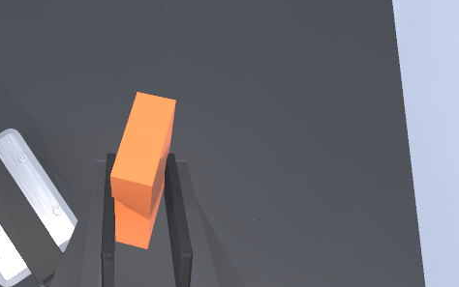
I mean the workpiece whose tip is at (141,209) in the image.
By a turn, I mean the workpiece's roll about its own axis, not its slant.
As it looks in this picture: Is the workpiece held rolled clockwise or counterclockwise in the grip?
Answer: Clockwise
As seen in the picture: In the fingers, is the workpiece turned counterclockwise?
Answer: No
